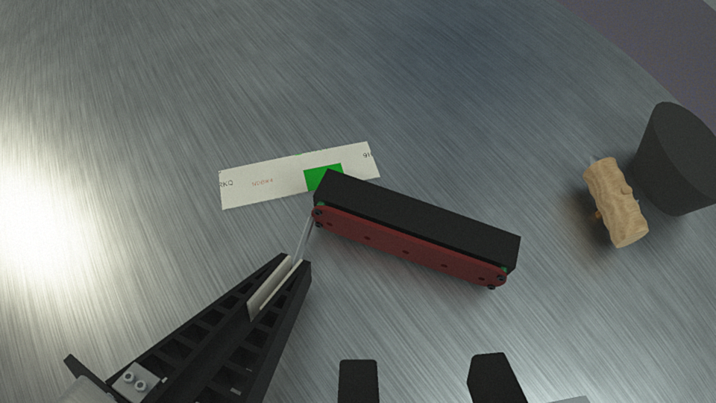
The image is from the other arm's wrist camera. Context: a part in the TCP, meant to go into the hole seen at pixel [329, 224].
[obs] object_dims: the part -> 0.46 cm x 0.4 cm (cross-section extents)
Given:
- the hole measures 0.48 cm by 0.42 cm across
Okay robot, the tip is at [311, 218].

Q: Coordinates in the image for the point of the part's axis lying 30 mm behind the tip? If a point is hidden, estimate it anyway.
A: [297, 260]
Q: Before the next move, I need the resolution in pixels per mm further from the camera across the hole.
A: 0.7
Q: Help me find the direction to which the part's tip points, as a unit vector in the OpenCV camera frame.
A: [0.23, -0.80, 0.56]
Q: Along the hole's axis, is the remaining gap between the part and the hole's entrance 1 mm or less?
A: Yes
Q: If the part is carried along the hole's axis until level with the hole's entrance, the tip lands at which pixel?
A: [312, 217]
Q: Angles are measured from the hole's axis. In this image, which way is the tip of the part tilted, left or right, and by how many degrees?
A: Left, 7 degrees
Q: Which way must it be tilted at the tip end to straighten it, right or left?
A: right
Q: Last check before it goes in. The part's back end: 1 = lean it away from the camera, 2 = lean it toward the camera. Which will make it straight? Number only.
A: 1
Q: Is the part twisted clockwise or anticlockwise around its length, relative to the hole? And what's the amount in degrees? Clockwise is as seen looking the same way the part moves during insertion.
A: Hard to tell from this view: somewhere between 55° clockwise and 9° anticlockwise. A closer look or another angle would help.
